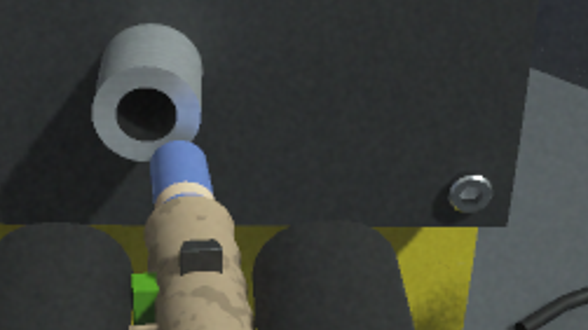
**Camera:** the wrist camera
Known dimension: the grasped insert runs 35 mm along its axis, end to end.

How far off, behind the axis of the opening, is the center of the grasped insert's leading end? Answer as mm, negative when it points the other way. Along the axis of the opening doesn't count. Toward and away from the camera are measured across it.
4.7

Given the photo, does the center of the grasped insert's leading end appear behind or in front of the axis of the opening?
Behind

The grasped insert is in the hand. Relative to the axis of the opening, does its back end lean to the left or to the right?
Right

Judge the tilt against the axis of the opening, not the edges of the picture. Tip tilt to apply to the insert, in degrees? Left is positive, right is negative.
-7°
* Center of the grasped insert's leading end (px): x=177, y=163
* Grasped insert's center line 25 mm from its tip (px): x=201, y=308
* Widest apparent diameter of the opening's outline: 62 px
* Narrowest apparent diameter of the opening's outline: 54 px
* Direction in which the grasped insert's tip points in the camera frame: [-0.10, -0.52, 0.85]
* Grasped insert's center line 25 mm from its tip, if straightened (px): x=169, y=306
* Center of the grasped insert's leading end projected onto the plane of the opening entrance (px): x=178, y=156
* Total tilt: 7°
